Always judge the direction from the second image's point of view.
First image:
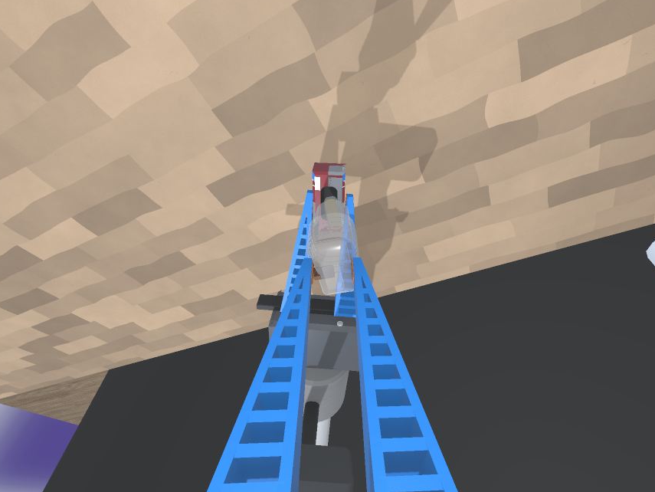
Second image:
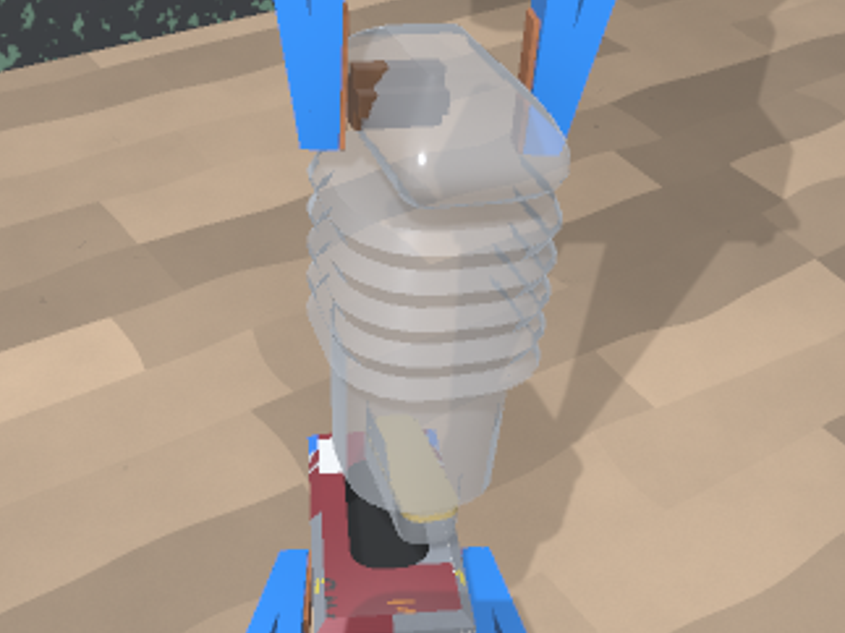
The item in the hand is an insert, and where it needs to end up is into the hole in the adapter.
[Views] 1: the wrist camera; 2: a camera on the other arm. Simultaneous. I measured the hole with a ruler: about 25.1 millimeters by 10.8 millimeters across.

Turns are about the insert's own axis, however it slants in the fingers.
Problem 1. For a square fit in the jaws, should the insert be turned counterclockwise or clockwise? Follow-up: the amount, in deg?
clockwise, 12°

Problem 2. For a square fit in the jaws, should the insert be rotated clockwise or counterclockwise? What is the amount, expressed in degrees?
clockwise, 12°

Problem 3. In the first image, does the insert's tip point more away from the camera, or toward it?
away
